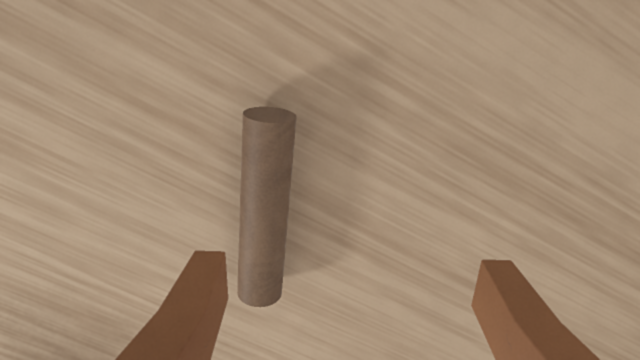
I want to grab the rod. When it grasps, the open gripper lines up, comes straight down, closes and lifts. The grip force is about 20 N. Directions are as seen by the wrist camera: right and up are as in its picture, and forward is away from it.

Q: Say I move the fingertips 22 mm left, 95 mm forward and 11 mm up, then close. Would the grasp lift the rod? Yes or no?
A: Yes
